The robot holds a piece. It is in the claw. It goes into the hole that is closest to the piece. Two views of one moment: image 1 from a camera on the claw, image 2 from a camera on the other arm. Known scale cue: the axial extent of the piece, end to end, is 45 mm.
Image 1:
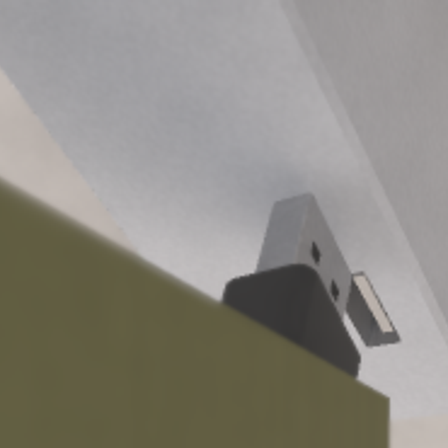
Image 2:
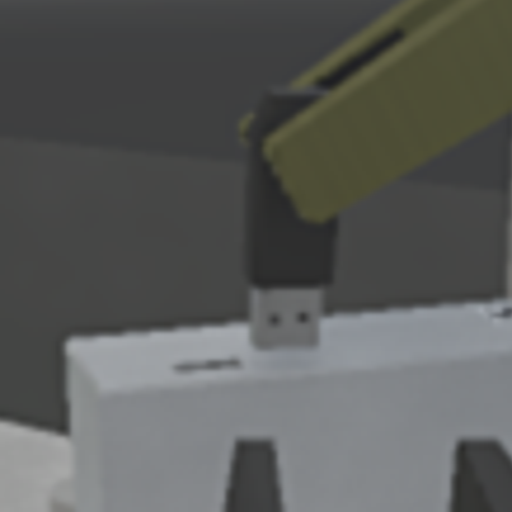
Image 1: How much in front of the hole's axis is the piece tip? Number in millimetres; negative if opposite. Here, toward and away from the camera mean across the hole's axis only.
11.9
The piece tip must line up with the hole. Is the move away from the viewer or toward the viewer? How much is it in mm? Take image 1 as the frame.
11.9 mm away
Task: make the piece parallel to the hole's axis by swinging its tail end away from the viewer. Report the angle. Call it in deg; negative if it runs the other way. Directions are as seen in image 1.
4
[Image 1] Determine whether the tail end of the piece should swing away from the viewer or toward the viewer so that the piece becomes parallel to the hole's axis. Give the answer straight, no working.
away
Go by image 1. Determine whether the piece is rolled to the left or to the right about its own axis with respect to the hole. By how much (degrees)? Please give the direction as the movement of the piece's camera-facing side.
2° right
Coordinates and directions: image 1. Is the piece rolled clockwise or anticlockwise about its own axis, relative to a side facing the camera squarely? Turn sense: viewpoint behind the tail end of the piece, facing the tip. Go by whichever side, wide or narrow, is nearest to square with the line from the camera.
anticlockwise
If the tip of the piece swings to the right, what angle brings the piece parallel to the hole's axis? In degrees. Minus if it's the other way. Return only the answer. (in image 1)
3
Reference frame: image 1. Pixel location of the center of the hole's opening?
(365, 311)
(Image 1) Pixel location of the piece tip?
(314, 239)
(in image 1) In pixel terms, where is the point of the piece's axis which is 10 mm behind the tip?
(298, 307)
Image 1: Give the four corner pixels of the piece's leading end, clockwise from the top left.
(272, 200), (312, 189), (353, 275), (316, 284)
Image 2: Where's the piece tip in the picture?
(284, 345)
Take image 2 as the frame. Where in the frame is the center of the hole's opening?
(207, 365)
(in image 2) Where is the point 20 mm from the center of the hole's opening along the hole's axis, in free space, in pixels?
(205, 255)
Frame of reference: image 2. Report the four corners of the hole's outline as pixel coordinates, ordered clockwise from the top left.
(171, 364), (237, 358), (244, 366), (177, 372)
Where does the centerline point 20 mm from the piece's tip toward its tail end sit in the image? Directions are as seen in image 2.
(289, 236)
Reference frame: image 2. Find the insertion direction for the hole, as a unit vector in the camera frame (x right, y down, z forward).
[0.02, 0.93, 0.38]
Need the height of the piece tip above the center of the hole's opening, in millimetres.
2.6
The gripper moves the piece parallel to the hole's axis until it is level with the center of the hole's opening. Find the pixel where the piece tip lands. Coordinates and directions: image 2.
(284, 358)
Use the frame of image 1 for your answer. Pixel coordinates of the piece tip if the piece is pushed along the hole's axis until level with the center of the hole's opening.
(319, 222)
